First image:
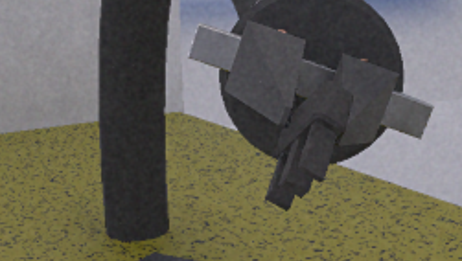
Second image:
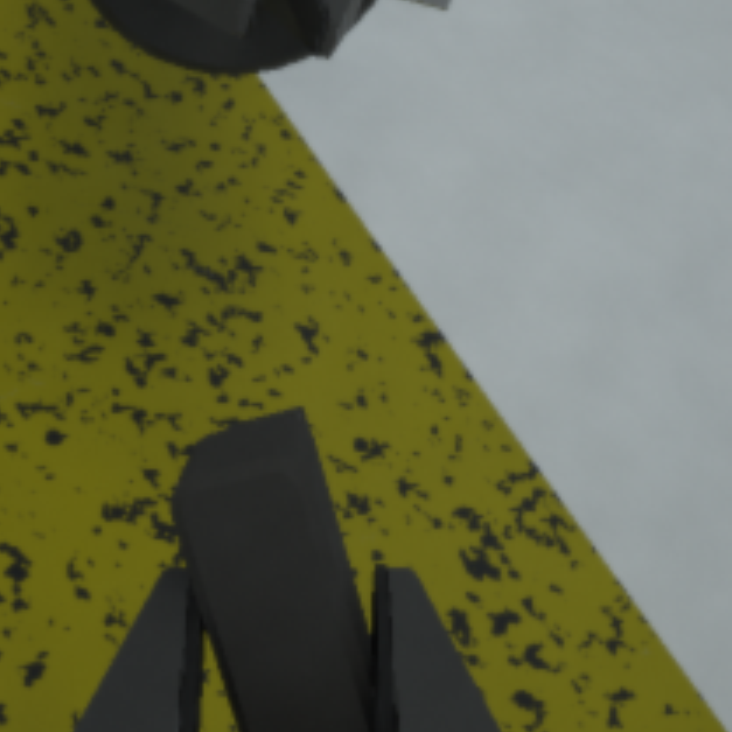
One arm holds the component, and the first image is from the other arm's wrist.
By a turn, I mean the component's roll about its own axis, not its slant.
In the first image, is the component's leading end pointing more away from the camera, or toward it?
toward
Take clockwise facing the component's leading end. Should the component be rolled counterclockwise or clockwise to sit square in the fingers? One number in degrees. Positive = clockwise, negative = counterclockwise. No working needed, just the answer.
-16
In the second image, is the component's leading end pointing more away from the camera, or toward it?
away
